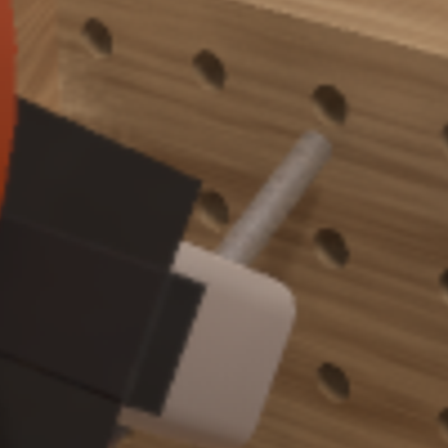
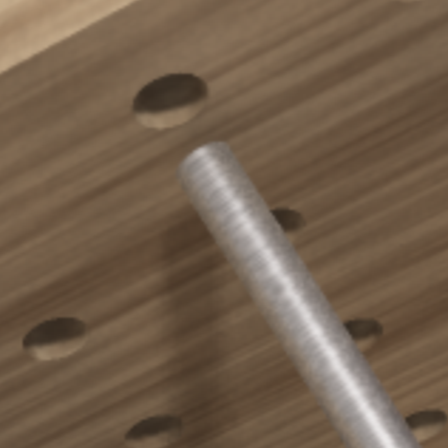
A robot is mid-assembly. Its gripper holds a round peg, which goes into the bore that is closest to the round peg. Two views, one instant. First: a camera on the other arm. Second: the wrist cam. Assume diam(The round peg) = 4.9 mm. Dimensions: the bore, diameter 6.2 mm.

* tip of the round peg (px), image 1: (316, 146)
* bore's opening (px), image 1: (329, 105)
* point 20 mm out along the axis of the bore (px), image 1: (236, 153)
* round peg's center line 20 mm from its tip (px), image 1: (248, 237)
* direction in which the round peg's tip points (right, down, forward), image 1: [0.35, -0.65, 0.68]
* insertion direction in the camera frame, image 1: [0.50, -0.37, 0.78]
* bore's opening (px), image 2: (170, 101)
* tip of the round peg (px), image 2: (201, 161)
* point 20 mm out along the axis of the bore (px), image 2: (240, 302)
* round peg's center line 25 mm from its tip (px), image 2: (364, 416)
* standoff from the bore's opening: 2.6 mm
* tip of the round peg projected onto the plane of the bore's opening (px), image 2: (193, 136)
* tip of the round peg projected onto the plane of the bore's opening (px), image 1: (328, 139)
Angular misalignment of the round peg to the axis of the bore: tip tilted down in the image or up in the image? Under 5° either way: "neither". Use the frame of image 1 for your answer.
up
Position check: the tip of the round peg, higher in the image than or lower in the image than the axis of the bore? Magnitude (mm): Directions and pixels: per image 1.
lower, 4.1 mm
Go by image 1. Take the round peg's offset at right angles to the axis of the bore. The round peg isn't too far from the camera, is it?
Yes, it is.
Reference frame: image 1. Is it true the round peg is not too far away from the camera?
No
